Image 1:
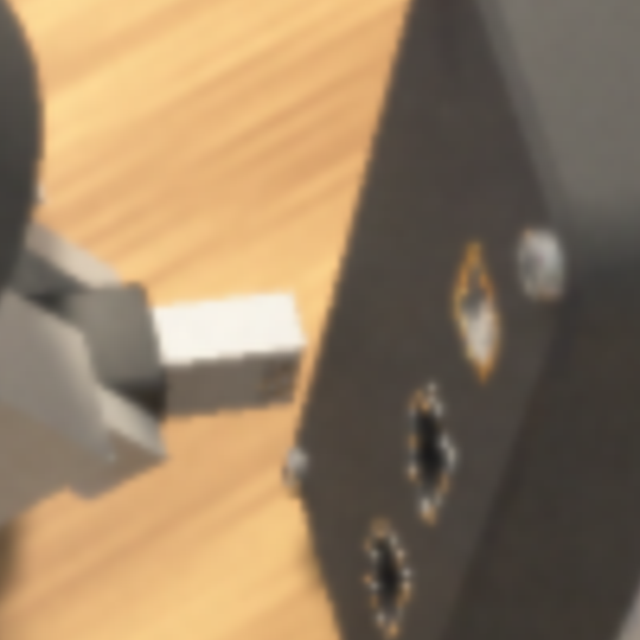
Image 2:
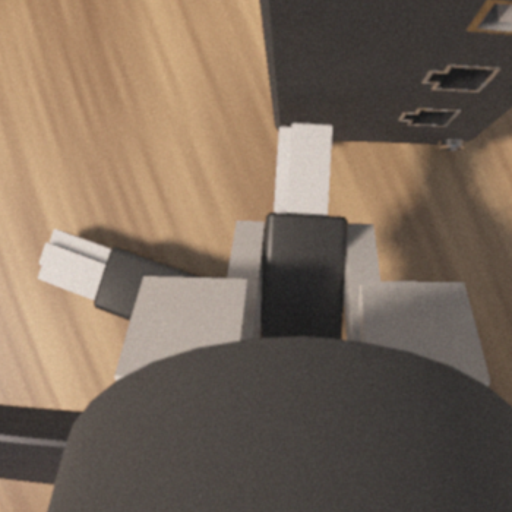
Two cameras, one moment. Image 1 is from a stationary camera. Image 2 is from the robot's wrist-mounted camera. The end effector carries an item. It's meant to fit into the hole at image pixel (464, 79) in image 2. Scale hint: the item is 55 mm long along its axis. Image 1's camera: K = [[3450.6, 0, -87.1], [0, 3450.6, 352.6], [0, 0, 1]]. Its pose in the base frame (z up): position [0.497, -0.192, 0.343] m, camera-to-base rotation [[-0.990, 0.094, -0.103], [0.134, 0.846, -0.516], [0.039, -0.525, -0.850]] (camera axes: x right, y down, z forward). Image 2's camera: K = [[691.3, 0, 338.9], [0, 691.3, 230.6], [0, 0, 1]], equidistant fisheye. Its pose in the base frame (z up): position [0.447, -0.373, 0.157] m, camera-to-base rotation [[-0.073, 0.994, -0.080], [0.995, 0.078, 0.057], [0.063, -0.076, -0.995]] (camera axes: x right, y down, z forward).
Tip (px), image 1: (293,349)
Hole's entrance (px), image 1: (430,458)
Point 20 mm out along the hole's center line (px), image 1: (230,488)
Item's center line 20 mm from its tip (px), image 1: (104,372)
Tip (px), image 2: (311,131)
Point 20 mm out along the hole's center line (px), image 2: (466,206)
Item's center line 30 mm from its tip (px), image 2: (302,305)
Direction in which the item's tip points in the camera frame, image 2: [0.05, -1.00, 0.07]
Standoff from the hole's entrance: 5.7 mm
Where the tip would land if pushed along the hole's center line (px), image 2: (312,99)
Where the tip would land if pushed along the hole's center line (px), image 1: (346,341)
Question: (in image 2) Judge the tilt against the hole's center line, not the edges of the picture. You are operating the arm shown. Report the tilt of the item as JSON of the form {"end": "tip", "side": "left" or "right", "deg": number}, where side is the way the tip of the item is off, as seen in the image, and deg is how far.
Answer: {"end": "tip", "side": "right", "deg": 2}
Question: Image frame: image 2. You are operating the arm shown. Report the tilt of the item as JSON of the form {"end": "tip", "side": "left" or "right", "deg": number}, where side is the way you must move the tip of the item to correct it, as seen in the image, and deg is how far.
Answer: {"end": "tip", "side": "left", "deg": 2}
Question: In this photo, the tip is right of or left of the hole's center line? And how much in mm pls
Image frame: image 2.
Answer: Left, 25.0 mm
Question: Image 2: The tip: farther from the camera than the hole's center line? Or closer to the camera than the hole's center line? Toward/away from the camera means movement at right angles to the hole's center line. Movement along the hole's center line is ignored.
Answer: Farther
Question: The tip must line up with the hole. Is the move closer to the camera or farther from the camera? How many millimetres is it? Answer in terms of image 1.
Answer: Closer, 24.8 mm
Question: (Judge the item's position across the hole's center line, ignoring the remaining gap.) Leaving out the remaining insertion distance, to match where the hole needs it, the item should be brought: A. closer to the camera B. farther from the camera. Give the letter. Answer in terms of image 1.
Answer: A
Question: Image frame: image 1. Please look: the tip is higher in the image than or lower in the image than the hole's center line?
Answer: Higher
